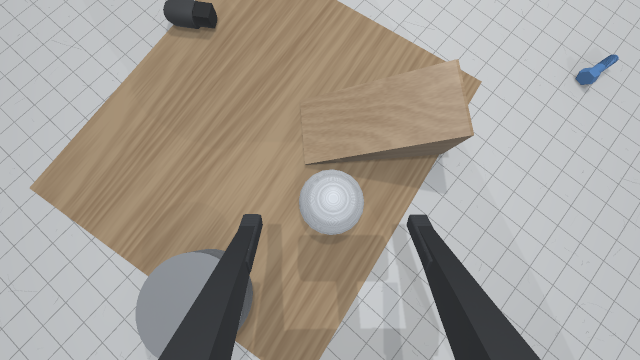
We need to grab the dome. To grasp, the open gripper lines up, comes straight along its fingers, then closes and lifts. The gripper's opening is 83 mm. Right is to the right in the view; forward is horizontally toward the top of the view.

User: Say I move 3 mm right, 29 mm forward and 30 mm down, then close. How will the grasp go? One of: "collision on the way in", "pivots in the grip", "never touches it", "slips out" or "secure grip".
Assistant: slips out
